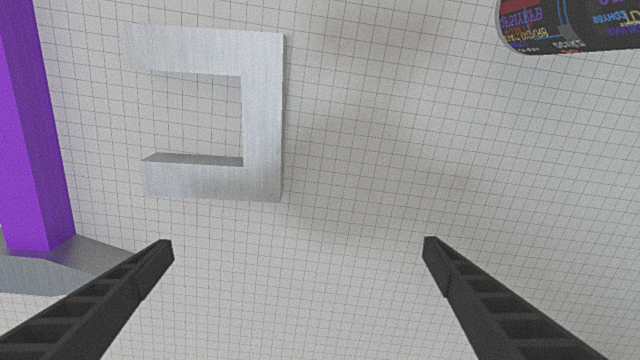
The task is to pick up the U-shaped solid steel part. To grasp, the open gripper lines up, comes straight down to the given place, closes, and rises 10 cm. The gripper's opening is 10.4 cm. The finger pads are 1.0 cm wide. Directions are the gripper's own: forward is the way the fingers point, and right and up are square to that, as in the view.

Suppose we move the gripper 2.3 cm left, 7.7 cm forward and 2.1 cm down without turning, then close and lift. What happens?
The fingers miss it, and close on air.
